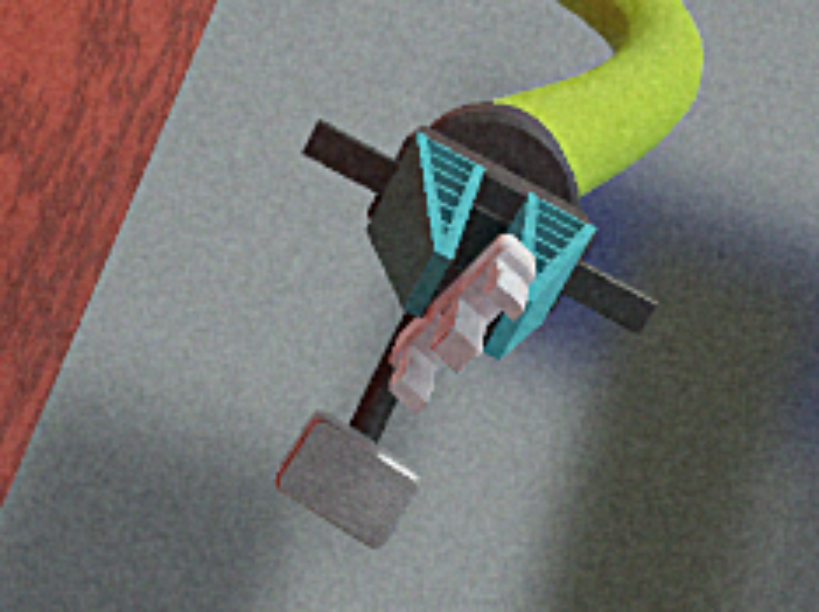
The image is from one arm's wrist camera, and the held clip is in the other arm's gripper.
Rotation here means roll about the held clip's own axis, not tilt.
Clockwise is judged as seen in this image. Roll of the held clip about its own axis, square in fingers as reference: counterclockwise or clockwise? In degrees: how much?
Clockwise, 16 deg

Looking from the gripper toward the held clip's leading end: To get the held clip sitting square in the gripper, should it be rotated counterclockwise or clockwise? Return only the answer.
Clockwise
